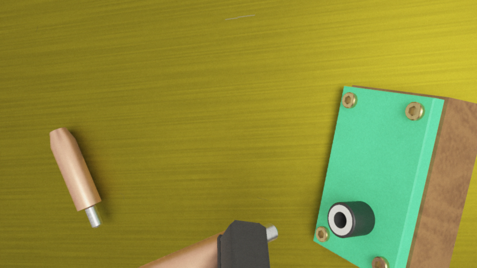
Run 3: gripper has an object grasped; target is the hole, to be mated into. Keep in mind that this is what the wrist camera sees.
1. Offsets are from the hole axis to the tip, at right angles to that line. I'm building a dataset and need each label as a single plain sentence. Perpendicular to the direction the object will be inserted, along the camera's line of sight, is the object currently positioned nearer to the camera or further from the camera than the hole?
It is positioned nearer to the camera.
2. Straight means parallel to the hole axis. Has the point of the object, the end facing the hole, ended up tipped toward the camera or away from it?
Toward the camera
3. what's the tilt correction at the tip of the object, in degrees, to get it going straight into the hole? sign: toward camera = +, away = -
-6°
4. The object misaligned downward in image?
Yes
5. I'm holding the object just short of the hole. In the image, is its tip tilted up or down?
Up
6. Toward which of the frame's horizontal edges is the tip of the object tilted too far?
Toward the top edge
